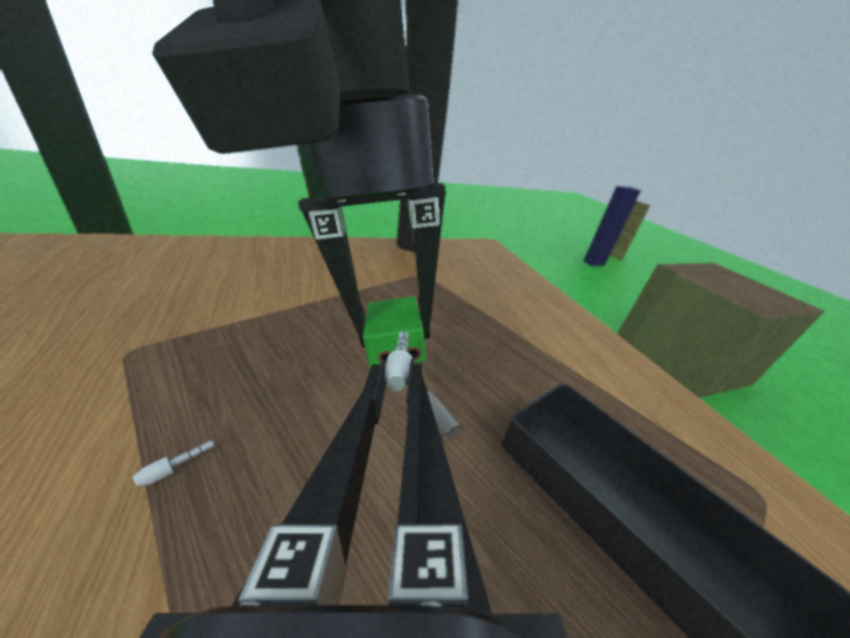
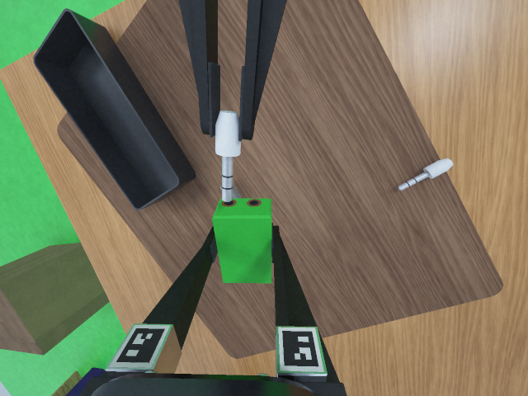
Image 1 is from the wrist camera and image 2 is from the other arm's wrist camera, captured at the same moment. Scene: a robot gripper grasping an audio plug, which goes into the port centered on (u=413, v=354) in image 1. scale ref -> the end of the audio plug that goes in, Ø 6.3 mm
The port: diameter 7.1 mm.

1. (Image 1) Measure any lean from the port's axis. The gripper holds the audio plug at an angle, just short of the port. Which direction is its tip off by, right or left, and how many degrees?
Right, 7 degrees

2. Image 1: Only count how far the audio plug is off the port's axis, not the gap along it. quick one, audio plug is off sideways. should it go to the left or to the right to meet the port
to the right

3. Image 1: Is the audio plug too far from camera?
No

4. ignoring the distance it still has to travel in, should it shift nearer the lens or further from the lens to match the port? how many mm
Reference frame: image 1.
further from the lens, 22.9 mm

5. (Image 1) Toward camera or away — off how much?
22.9 mm toward the camera.
